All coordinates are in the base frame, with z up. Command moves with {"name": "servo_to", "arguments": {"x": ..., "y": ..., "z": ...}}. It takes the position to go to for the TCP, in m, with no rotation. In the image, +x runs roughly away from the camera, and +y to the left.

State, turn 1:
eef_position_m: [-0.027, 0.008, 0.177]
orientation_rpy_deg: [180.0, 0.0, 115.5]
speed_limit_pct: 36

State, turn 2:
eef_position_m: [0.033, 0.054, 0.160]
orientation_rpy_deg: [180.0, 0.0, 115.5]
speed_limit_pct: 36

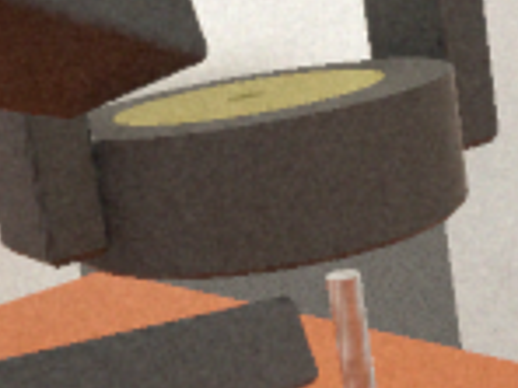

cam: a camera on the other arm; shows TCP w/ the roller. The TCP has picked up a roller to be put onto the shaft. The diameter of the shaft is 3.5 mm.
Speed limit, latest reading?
36%
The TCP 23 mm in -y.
{"name": "servo_to", "arguments": {"x": 0.033, "y": 0.031, "z": 0.160}}
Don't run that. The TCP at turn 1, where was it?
[-0.027, 0.008, 0.177]
